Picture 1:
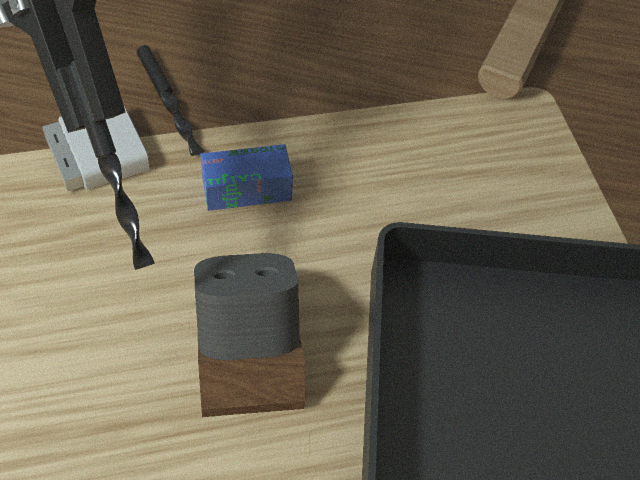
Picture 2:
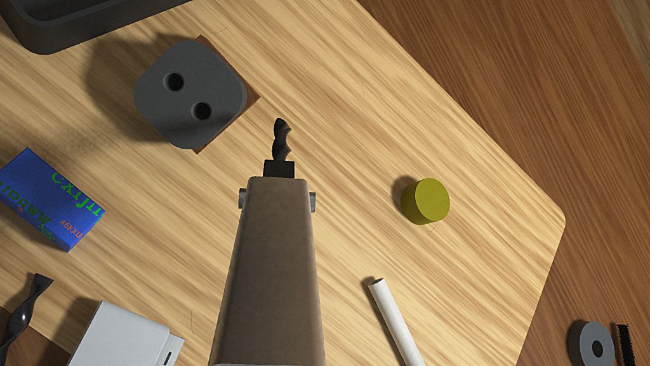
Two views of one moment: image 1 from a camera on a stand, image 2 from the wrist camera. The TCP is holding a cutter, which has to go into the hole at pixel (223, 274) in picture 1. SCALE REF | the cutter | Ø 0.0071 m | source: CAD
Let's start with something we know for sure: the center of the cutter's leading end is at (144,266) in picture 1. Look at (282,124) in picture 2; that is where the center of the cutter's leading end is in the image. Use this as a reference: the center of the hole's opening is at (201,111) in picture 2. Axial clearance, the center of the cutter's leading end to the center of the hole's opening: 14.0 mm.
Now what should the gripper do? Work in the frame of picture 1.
Tilt the cutter's back end 14° right and 16° towards the camera, pivoting on its leading end. Move the cutter 27.2 mm right and 21.4 mm away from the camera. Then slide it straight in.
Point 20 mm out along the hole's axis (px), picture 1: (220,223)
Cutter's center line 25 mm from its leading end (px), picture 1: (120,196)
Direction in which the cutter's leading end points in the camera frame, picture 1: [0.30, 0.95, 0.12]
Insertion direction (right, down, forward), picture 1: [0.02, 0.94, 0.35]
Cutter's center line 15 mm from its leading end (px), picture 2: (282,141)
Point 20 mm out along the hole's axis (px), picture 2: (192,113)
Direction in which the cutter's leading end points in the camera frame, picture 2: [-0.05, -0.51, 0.86]
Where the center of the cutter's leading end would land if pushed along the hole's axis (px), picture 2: (283,122)
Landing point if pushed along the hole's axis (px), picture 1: (148,304)
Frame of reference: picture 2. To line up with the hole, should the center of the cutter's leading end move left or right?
Left
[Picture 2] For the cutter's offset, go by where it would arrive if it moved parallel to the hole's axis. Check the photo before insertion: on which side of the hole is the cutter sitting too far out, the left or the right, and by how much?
The right, 34.3 mm
